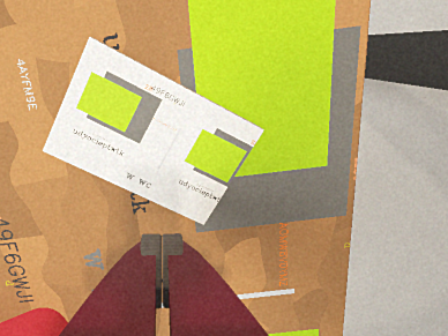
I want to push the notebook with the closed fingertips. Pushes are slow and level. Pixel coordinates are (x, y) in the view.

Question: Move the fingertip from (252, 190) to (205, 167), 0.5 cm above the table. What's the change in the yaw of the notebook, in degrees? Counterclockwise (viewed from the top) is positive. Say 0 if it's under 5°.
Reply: 0

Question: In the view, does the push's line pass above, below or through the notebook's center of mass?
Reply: Through it

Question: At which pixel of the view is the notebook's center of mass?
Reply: (152, 138)

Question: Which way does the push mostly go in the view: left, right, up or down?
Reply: left
